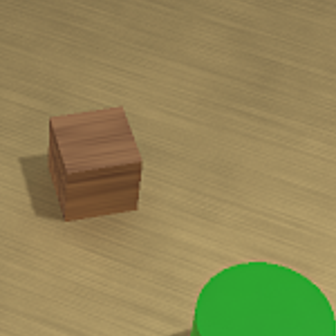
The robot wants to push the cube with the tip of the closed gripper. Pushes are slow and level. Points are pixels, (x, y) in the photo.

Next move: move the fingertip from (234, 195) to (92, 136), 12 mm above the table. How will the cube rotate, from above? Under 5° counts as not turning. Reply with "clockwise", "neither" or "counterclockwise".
counterclockwise
